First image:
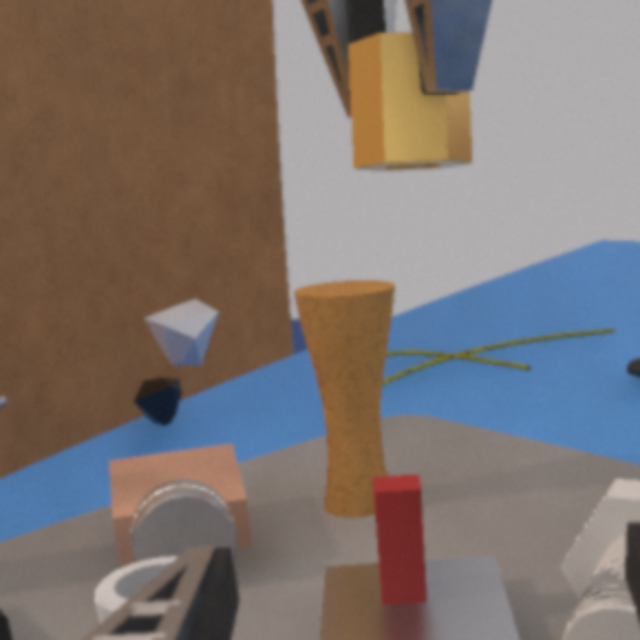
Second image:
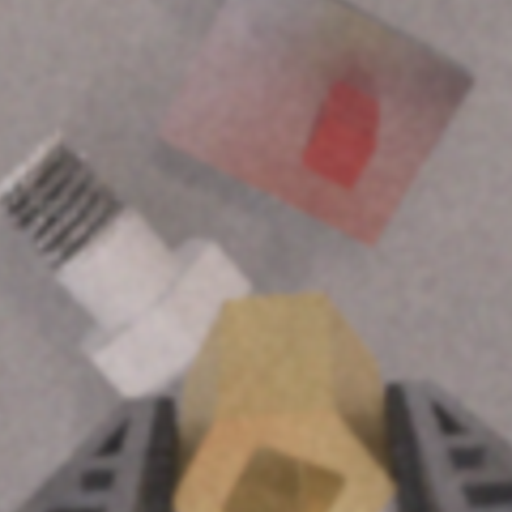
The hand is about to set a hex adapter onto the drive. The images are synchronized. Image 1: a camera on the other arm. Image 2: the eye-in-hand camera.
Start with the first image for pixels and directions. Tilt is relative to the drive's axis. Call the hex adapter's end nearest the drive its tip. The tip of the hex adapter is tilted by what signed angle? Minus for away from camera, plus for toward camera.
+7°
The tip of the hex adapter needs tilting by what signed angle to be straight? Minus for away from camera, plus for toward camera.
-7°
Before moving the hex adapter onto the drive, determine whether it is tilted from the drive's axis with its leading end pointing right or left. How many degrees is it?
0°
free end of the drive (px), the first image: (396, 482)
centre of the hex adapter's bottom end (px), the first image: (413, 166)
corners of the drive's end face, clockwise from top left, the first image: (373, 476), (419, 473), (421, 489), (373, 492)
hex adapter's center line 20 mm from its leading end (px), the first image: (409, 62)
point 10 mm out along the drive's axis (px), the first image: (394, 435)
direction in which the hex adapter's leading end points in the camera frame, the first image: [0.04, 0.96, 0.26]
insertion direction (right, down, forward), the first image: [0.03, 0.93, 0.37]
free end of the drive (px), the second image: (339, 154)
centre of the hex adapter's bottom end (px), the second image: (281, 367)
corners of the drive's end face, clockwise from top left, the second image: (327, 116), (378, 143), (350, 191), (299, 164)
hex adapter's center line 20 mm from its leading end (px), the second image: (282, 471)
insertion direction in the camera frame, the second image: [0.05, -0.49, 0.87]
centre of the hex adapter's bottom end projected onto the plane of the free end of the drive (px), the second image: (319, 184)
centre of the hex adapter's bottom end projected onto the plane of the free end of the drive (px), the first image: (427, 481)
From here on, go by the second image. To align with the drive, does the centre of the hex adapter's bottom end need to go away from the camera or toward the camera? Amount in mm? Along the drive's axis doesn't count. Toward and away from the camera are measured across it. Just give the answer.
toward, 5.8 mm
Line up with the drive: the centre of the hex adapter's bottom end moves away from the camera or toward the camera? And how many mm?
toward, 5.8 mm
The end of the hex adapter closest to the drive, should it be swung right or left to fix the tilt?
It should be swung right.
